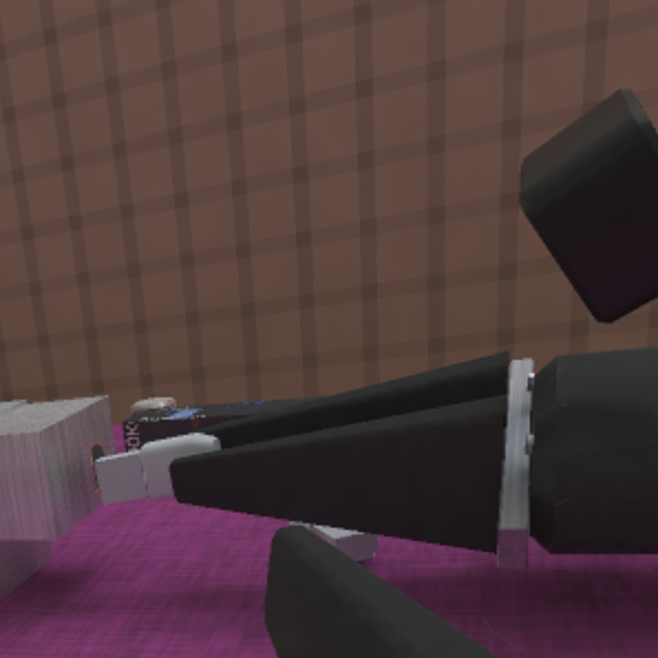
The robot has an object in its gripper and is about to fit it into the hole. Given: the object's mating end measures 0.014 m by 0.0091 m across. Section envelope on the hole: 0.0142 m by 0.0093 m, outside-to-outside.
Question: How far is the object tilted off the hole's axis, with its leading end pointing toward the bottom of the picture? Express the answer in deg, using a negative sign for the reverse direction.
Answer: 7
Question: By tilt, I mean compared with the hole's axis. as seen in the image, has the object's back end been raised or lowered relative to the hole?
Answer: it's been raised.
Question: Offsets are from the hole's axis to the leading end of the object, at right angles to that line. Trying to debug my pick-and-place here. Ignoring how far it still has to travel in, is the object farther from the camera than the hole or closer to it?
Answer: Closer
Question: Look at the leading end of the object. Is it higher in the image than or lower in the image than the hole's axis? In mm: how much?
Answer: lower, 4.7 mm
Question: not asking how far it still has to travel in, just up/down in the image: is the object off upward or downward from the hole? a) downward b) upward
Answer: a
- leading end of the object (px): [103, 479]
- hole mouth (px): [99, 465]
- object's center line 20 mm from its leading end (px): [162, 468]
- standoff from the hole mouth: 5.6 mm
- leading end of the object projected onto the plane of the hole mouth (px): [87, 480]
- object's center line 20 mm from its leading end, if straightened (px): [162, 476]
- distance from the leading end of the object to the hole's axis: 10.9 mm
